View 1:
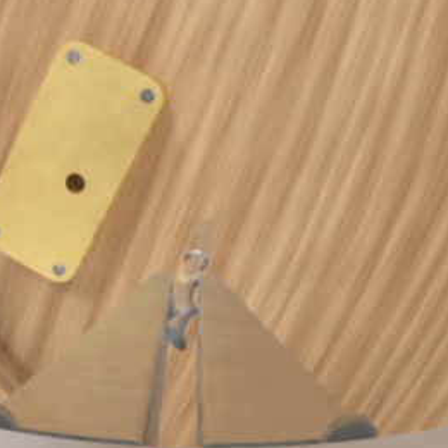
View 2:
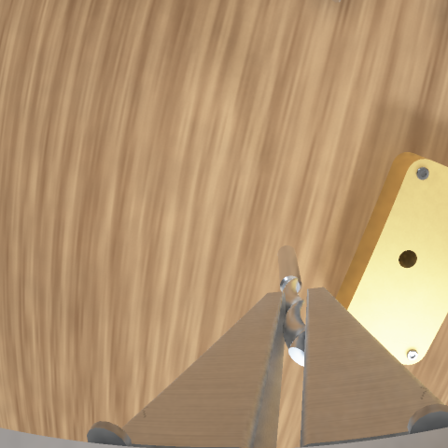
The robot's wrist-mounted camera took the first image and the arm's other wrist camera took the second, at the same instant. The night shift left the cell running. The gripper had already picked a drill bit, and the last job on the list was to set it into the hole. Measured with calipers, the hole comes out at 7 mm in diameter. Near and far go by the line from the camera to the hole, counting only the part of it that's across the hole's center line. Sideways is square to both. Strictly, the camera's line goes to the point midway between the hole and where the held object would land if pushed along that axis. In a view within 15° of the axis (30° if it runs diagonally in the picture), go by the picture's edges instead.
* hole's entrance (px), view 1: x=75, y=183
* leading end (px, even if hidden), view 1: x=204, y=226
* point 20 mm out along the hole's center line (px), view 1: x=57, y=198
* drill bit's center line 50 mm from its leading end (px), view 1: x=185, y=297
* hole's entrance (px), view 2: x=407, y=259
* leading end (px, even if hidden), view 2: x=286, y=253
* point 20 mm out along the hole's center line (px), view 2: x=421, y=279
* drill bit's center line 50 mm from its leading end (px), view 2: x=295, y=319
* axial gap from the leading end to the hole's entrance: 8.7 mm
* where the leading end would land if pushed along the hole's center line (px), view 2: x=288, y=245
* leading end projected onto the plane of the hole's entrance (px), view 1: x=204, y=218

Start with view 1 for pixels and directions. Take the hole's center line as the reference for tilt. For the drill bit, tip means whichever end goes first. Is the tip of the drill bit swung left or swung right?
It's swung right.

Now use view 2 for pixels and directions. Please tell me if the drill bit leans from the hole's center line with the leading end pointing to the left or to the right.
left

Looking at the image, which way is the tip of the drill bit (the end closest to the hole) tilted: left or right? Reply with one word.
left

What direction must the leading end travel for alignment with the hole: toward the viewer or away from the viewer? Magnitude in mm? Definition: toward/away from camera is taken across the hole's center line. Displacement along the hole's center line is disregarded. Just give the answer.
away, 17.5 mm

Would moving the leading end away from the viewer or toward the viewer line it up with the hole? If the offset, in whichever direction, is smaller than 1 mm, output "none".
away
